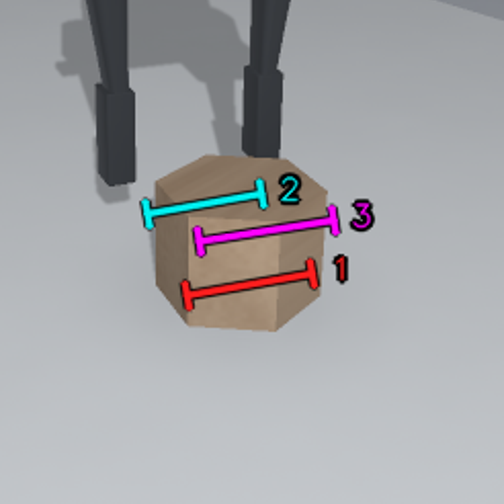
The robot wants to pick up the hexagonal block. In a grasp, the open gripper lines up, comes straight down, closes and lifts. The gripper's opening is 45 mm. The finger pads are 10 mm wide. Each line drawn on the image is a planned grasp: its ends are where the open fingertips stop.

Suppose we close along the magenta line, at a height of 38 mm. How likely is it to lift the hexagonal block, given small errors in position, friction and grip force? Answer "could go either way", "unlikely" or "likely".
unlikely
